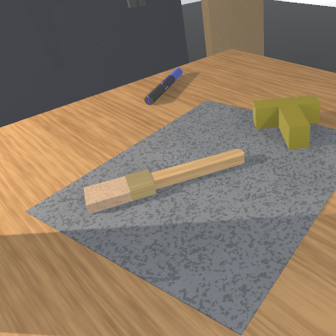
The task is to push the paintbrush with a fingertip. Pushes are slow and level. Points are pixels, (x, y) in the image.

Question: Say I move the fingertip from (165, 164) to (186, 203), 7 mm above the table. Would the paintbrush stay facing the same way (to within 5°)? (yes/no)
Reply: no

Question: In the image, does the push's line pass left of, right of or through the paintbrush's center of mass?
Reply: Right of it

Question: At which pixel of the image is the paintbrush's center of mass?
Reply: (159, 179)

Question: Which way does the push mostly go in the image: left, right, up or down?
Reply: down
